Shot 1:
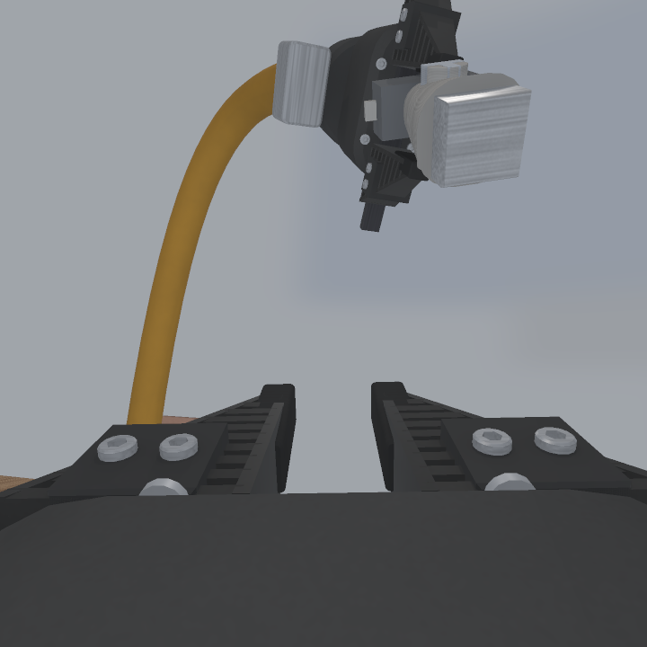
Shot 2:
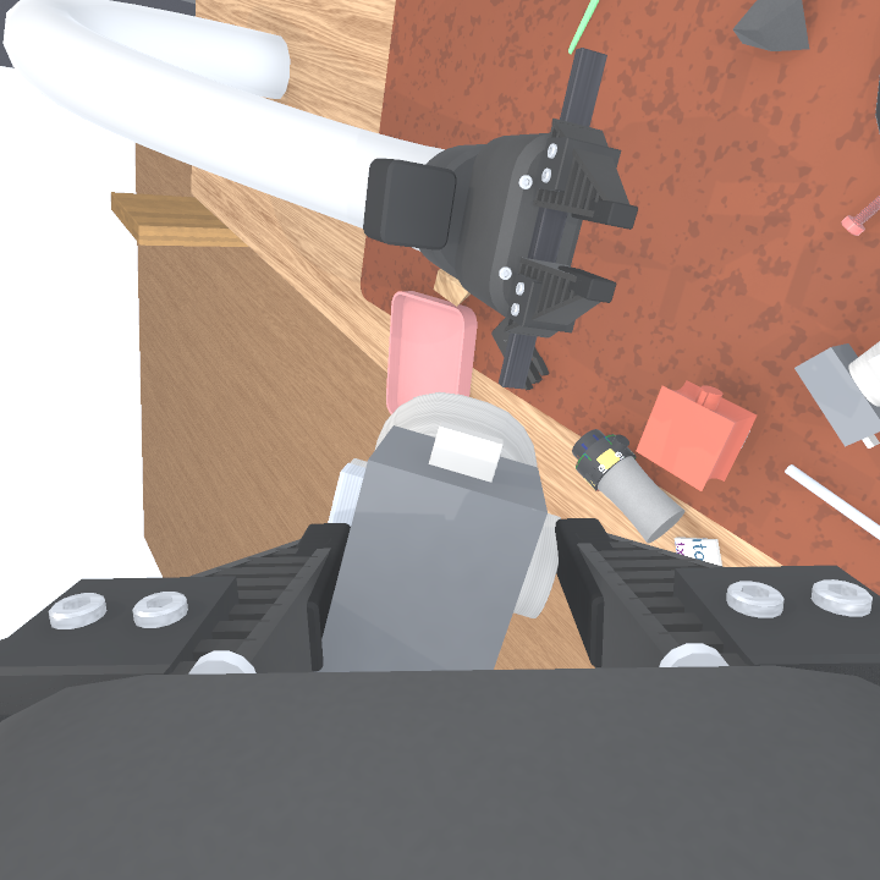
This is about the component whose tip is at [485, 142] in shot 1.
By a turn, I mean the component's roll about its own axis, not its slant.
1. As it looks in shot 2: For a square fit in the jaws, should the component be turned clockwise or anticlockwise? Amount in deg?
17.0° anticlockwise

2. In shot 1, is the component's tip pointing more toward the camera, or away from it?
Toward

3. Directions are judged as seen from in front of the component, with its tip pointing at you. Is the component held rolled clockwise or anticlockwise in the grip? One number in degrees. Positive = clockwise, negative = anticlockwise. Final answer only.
-17.0
